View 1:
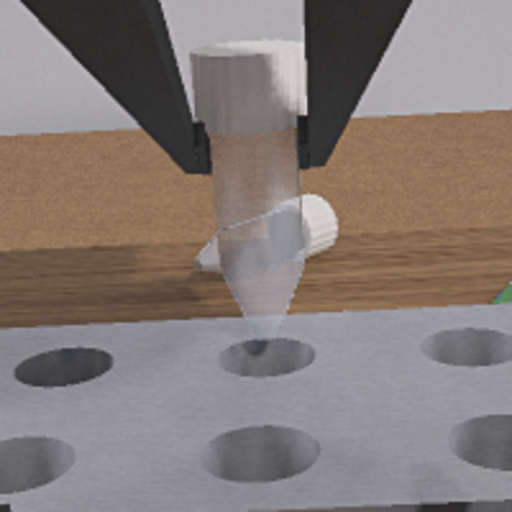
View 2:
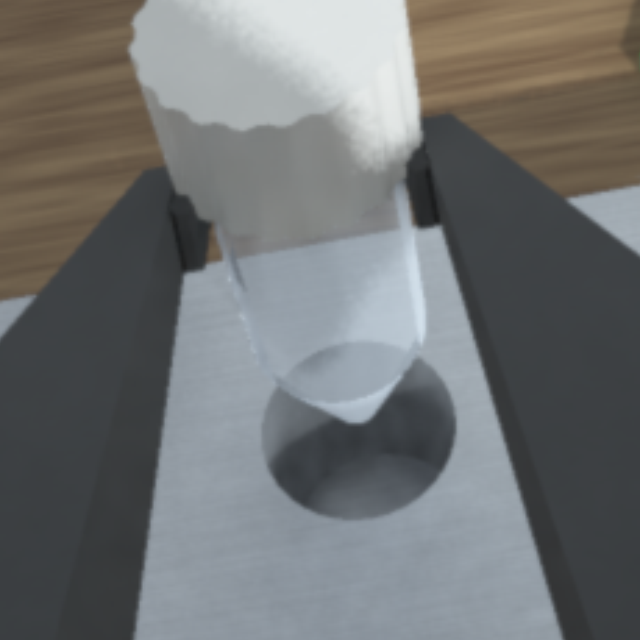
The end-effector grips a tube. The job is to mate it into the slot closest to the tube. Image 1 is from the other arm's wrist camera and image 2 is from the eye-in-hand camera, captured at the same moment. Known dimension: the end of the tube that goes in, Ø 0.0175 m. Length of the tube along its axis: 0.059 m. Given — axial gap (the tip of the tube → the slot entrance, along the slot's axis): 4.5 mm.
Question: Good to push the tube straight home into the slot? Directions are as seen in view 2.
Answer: Yes. It's lined up and straight, so push it straight in.

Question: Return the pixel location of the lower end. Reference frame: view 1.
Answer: (267, 336)

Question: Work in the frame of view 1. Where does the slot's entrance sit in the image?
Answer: (266, 356)

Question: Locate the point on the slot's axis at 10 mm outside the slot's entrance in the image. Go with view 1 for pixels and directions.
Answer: (263, 312)

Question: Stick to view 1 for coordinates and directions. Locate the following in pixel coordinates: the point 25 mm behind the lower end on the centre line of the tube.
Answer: (259, 221)

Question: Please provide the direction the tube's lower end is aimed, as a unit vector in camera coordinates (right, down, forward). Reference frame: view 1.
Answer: [0.06, 0.92, 0.39]

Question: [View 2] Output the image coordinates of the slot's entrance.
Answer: (358, 426)

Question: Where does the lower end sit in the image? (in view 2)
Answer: (356, 404)

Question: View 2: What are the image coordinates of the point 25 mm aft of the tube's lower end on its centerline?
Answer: (324, 269)

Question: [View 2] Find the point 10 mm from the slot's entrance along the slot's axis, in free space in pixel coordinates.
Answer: (346, 378)

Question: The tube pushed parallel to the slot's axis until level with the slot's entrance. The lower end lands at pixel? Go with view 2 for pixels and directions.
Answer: (361, 426)

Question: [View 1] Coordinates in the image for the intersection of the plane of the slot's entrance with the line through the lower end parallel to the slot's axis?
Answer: (268, 356)

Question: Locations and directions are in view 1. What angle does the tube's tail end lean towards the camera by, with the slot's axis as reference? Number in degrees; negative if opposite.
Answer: +0.1
